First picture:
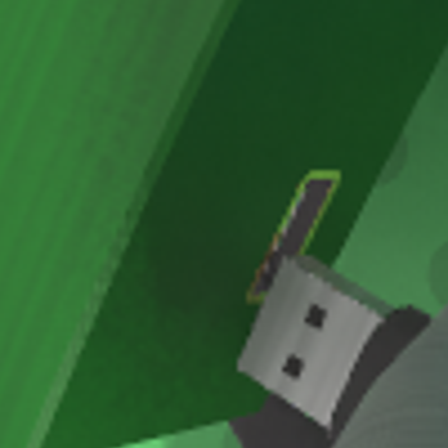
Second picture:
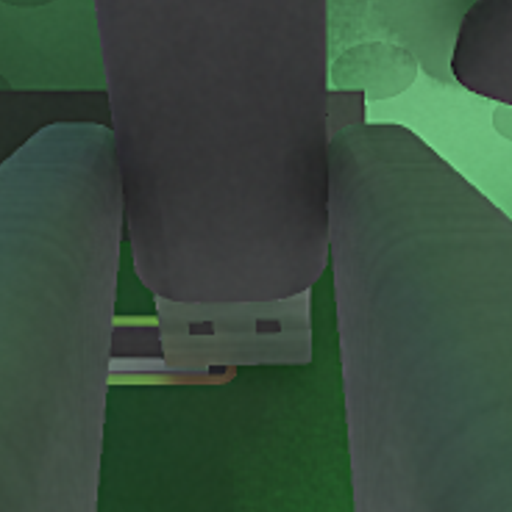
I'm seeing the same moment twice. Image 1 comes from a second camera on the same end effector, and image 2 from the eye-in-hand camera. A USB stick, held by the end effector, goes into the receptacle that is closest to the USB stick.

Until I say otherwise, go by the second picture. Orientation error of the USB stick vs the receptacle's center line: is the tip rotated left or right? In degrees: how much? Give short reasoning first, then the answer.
Tip at (237,343)
30 mm back along its center line: (218,101)
If it were straight, that would be at (240,101)
The difference has a component of 21.6 px left
At about 14.54 px/mm, that's 21.6 / 14.54 = 1.5 mm
Its tail end leans asin(1.5 / 30) = 3° that way, so its tip points right
Answer: right, 3°
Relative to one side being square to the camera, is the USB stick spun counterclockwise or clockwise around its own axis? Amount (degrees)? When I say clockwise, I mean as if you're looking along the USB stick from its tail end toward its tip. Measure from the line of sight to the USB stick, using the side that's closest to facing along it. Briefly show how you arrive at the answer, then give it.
Across its tip, its midline runs from (164,345) to (310,341)
Square to the camera, that would run from (164,349) to (310,338)
So it's rolled about 4° clockwise
Answer: clockwise, 4°
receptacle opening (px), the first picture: (293,236)
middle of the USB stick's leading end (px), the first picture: (270,309)
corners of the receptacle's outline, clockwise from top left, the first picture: (308,177), (335,178), (279,292), (250,295)
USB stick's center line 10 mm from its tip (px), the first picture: (353,362)
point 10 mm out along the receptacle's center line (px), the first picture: (375,292)
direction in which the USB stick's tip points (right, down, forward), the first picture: [-0.81, -0.51, 0.30]
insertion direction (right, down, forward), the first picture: [-0.78, -0.55, 0.29]
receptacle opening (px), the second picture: (150,350)
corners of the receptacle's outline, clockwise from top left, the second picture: (76,325), (226,325), (226,375), (73,375)
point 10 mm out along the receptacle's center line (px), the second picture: (146,279)
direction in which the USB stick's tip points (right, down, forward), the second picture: [0.05, 0.64, 0.77]
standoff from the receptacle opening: 1.4 mm
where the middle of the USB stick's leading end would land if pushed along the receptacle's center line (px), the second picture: (237,353)
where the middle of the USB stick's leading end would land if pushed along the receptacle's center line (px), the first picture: (259,302)
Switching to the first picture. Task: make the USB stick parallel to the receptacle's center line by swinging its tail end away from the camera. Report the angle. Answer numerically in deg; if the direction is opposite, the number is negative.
1
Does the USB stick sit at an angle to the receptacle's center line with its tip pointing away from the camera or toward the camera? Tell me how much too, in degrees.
away, 1°
